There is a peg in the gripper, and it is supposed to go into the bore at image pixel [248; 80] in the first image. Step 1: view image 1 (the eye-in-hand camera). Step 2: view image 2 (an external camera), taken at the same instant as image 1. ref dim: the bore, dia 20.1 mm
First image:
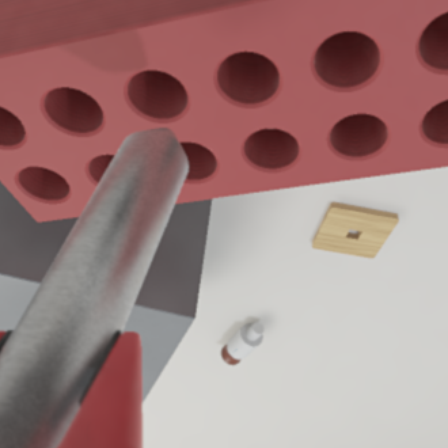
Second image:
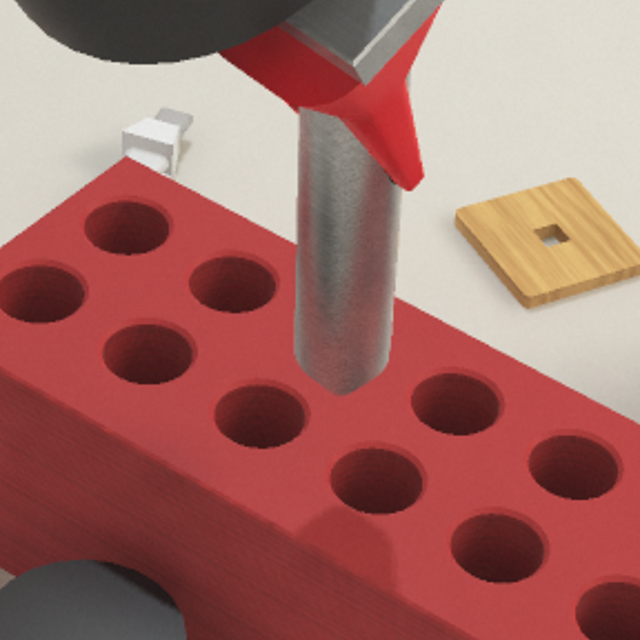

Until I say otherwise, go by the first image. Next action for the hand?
Tilt the peg's rear end 7.6° right and 7.0° away from the camera, pivoting on its leading end. Shift the peg 21.8 mm right and 6.2 mm toward the camera. Then guide it straight in.
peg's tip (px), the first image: (165, 136)
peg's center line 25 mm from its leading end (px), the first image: (139, 190)
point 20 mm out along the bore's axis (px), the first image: (243, 123)
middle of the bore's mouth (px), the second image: (260, 412)
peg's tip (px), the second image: (340, 383)
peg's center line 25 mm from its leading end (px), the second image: (344, 307)
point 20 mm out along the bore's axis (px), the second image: (264, 345)
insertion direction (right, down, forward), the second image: [-0.11, 0.69, 0.71]
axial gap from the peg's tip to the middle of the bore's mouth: 25.2 mm
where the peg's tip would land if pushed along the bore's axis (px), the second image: (332, 468)
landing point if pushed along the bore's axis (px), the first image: (178, 82)
